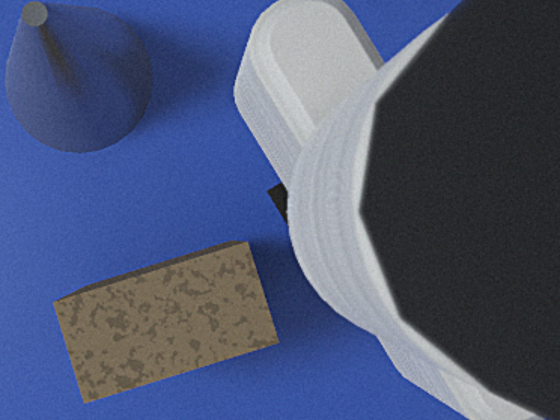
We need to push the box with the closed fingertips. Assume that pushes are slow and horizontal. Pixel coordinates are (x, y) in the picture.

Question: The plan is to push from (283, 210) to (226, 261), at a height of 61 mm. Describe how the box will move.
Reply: It slides along with almost no turn.
